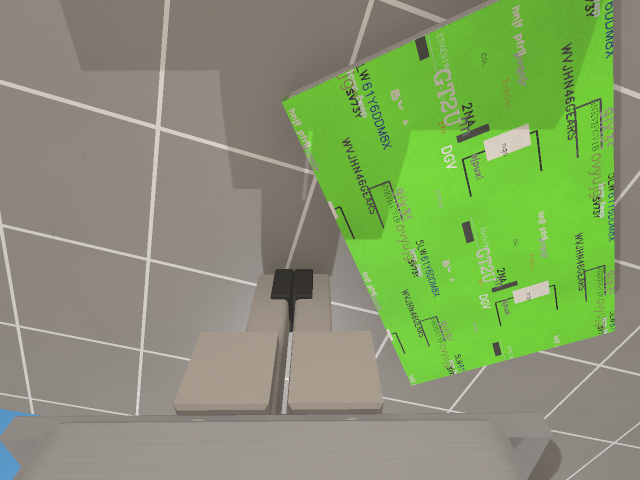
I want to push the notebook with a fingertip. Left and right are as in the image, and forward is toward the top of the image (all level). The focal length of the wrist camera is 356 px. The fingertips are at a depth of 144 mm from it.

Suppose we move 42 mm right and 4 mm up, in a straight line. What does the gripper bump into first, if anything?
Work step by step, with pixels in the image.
Path of the gripper's tip: (294, 286) to (400, 293)
Height above the table: 5 mm to 9 mm
After 13 mm, a finger hits the notebook at (365, 284).
Answer: The notebook

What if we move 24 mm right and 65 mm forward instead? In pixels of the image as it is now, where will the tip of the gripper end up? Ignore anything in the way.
(363, 119)
